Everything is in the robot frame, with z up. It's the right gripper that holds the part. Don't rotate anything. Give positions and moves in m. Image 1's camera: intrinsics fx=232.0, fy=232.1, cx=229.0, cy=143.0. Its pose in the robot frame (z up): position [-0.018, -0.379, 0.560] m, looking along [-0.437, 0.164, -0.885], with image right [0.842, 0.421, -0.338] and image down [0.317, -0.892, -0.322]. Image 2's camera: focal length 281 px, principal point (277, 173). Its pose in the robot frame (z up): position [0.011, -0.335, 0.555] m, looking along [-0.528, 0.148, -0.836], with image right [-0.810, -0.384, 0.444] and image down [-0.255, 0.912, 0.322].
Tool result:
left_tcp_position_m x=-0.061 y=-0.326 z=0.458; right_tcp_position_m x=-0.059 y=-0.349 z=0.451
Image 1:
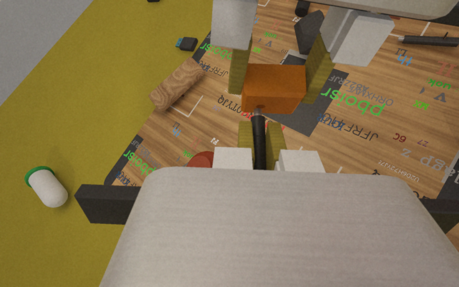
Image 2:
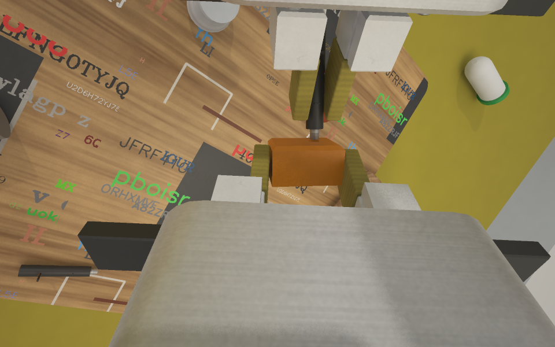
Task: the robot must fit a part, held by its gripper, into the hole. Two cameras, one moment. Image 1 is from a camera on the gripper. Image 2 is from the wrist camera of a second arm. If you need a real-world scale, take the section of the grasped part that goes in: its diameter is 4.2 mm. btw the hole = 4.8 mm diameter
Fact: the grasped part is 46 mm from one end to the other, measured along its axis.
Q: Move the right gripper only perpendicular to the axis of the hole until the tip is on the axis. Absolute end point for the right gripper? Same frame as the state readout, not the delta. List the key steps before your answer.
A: Now at x=-0.059 y=-0.349 z=0.451
Move by x=0.002 y=0.001 z=0.003
x: -0.059 + 0.002 = -0.057
y: -0.349 + 0.001 = -0.348
z: 0.451 + 0.003 = 0.454
Answer: x=-0.057 y=-0.348 z=0.454
